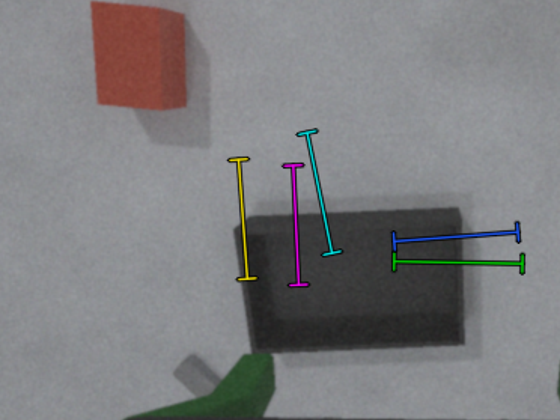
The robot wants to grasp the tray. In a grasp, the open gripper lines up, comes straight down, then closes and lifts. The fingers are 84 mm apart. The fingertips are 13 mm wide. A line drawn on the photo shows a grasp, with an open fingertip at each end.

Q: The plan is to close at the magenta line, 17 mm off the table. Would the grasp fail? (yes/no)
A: no
